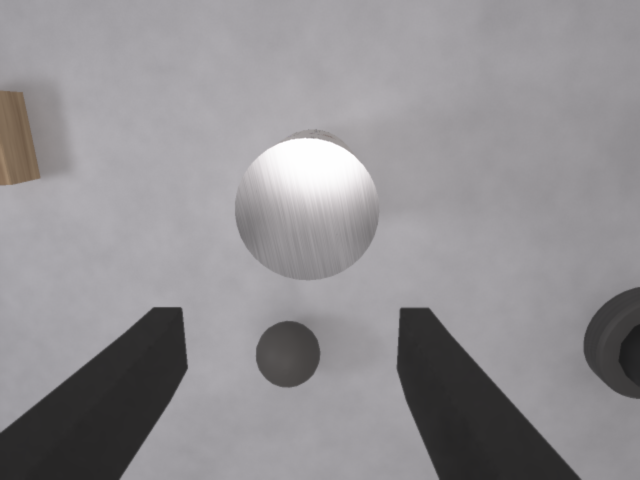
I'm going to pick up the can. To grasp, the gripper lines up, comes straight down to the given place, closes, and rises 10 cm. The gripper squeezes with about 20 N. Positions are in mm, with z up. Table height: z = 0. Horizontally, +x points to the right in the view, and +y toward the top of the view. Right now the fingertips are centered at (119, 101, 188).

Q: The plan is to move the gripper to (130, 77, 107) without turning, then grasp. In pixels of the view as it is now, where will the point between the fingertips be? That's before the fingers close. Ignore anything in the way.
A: (324, 303)

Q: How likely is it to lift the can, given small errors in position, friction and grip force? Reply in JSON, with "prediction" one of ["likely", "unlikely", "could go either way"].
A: {"prediction": "unlikely"}

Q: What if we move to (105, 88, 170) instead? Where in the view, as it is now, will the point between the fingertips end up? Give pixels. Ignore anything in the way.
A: (257, 346)

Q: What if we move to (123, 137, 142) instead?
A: (308, 205)

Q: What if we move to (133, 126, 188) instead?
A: (335, 267)

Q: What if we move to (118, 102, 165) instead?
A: (293, 306)

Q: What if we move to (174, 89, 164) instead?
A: (437, 337)

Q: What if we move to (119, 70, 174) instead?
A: (295, 394)

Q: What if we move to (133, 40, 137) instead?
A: (330, 402)
